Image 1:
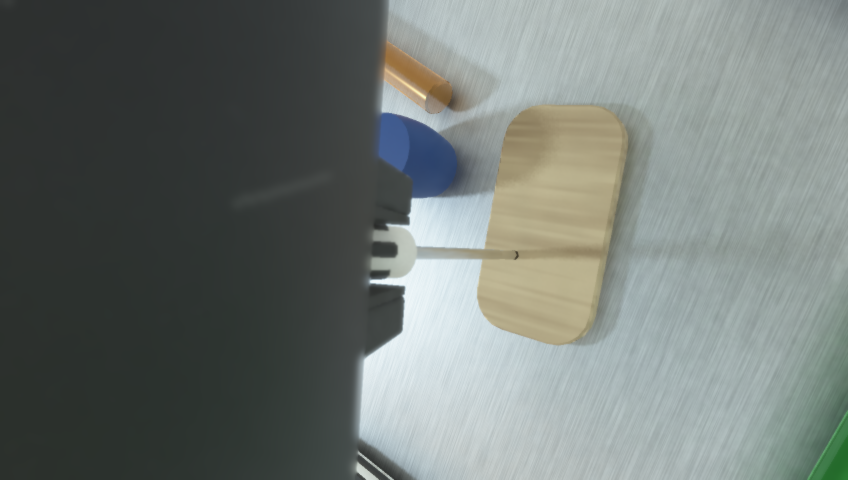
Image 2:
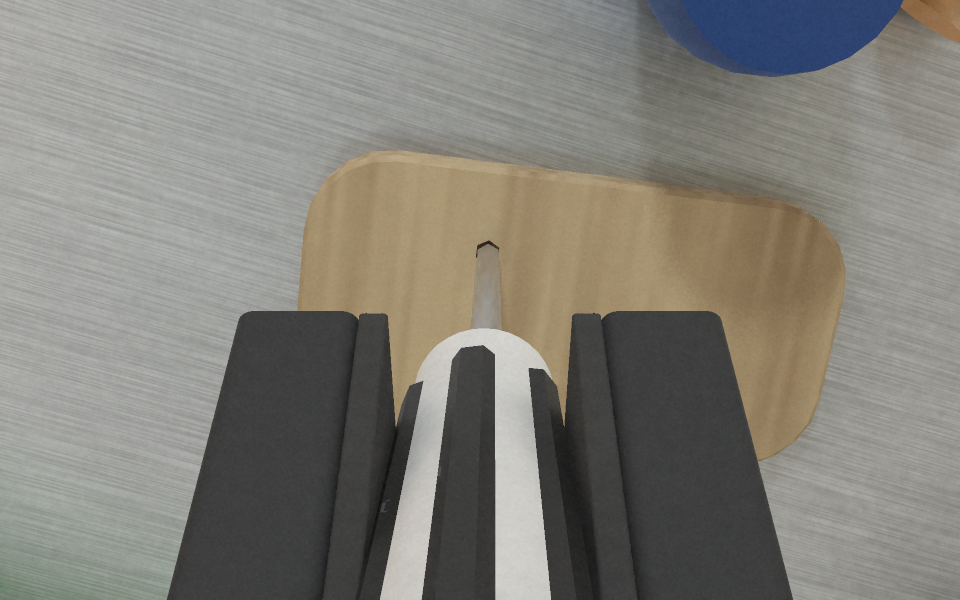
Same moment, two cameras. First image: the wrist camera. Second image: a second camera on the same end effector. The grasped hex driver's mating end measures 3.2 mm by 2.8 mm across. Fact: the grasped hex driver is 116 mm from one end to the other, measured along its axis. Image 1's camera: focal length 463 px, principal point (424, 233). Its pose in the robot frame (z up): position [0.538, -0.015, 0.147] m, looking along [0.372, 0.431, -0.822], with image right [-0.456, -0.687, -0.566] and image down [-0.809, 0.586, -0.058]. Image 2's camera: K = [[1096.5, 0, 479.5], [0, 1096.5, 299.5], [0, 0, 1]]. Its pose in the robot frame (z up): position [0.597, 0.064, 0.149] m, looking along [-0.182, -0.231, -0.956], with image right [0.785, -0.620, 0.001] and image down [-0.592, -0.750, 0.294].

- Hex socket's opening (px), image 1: (514, 255)
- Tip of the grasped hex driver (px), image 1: (512, 254)
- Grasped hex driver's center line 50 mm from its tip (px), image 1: (417, 252)
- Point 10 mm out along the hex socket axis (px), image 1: (501, 254)
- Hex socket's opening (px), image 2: (487, 252)
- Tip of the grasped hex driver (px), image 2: (488, 255)
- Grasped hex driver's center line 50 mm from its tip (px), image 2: (484, 368)
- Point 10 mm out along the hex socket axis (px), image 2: (488, 272)
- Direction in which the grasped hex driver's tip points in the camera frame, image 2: [0.01, -0.24, 0.97]
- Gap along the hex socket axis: 1.3 mm
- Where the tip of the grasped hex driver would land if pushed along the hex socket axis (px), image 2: (487, 252)
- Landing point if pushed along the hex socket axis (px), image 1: (514, 254)

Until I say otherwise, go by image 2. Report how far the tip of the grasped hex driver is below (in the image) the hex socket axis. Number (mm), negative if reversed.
0.0

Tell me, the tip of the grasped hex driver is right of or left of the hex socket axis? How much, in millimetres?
Right, 0.1 mm

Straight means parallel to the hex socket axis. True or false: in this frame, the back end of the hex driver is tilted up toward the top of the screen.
True

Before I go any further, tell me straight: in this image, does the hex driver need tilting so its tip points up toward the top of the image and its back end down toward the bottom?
Yes

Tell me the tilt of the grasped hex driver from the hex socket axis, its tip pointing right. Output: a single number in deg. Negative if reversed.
1
